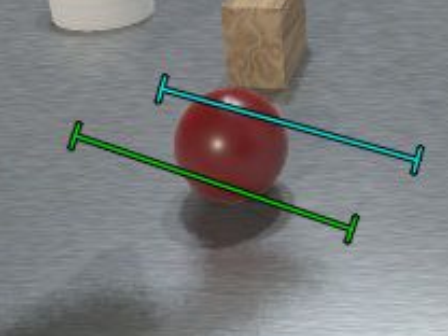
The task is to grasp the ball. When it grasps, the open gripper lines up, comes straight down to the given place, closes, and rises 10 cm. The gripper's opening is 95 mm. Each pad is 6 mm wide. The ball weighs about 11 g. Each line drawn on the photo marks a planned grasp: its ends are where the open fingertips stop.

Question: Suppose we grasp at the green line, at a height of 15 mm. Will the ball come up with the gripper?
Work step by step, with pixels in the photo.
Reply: Open fingertips: [75, 135] and [351, 229]
Way in: clear.
The fingers overlap it by 10 mm from their tips.
They meet a corner or a slope.
That's too steep for friction to hold.
Answer: No.
